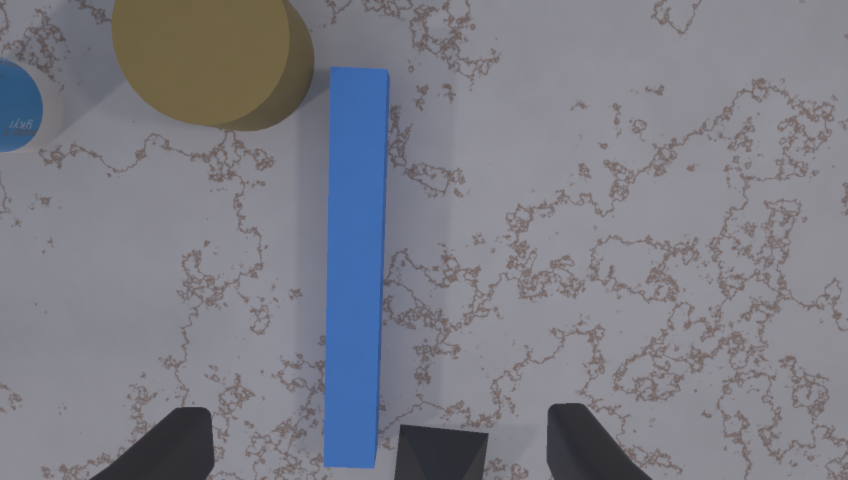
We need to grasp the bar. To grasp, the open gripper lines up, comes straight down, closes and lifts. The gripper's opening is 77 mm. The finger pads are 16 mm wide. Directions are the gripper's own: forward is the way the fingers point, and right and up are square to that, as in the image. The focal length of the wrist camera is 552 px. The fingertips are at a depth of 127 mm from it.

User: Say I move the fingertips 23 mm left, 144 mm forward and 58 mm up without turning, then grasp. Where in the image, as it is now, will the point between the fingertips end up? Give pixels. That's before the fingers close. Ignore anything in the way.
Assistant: (351, 172)

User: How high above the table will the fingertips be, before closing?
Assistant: 14 mm

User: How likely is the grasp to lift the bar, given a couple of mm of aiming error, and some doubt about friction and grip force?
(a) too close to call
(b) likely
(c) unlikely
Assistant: b
